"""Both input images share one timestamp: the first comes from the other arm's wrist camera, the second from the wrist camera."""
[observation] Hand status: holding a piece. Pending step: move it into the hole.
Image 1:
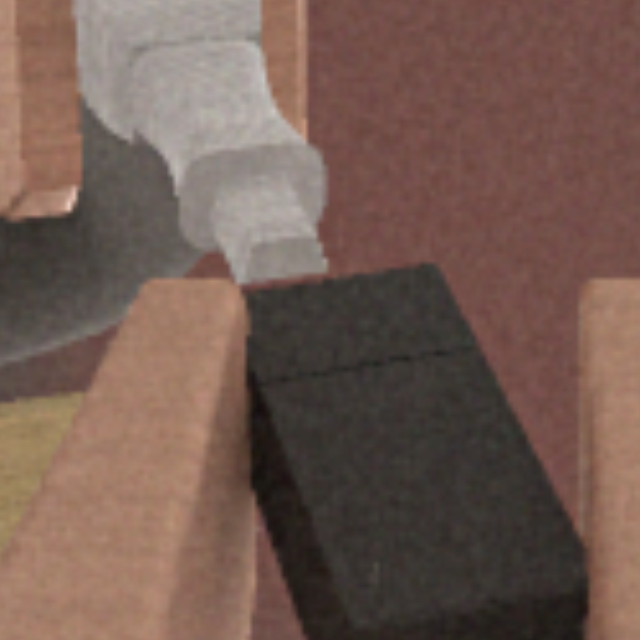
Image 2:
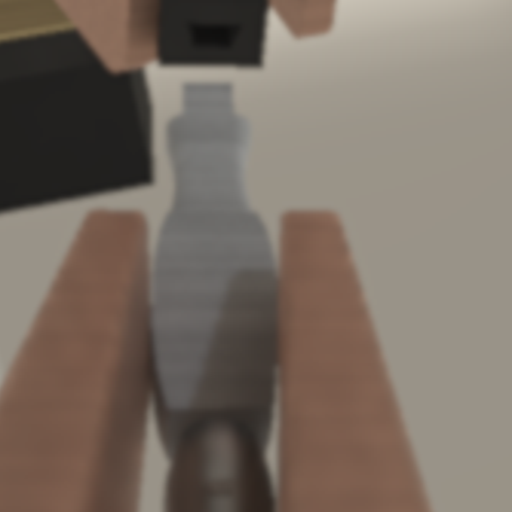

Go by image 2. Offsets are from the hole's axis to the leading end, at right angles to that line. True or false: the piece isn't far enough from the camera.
False
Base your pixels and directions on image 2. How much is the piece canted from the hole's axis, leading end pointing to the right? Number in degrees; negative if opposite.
+2.3
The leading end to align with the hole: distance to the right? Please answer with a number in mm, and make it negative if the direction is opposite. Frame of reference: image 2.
+1
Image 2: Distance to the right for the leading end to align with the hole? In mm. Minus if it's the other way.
+1
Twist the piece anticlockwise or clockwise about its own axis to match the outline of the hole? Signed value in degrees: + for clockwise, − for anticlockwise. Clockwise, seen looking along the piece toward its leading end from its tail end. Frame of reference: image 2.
+2.2
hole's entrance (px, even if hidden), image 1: (334, 348)
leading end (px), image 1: (284, 257)
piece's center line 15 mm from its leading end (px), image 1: (210, 114)
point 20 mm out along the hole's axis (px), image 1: (245, 144)
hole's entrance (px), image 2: (213, 35)
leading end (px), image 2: (207, 91)
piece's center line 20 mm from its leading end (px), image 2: (212, 254)
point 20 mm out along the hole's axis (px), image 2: (228, 186)
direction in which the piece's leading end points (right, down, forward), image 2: [-0.06, -0.60, 0.80]
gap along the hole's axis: 6 mm
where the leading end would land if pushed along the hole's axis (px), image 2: (203, 46)
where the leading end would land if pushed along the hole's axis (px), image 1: (314, 329)
